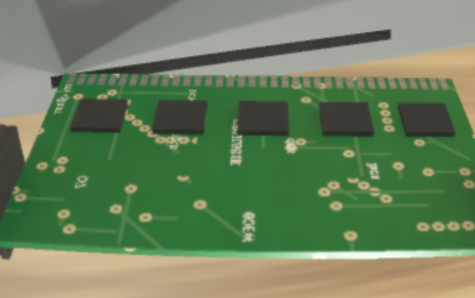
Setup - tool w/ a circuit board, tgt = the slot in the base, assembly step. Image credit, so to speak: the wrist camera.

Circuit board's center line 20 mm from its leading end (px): (256, 144)
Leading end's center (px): (257, 78)
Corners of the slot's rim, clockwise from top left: (54, 76), (388, 29), (388, 39), (55, 88)
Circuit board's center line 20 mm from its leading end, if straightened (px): (300, 118)

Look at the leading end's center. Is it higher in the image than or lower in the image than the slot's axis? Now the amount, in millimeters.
Lower, 0.1 mm
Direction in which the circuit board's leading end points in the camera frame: [0.01, -0.54, 0.84]
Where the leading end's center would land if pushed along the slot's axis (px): (233, 56)
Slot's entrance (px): (233, 56)

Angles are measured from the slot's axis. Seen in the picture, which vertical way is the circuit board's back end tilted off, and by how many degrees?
Down, 12.6°

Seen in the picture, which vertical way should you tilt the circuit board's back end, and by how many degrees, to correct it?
Up, 12.6°

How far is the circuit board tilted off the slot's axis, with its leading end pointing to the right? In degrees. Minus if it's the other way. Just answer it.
20.2

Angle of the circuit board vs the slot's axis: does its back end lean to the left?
Yes
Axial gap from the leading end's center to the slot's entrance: 14.4 mm
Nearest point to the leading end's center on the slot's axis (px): (257, 78)
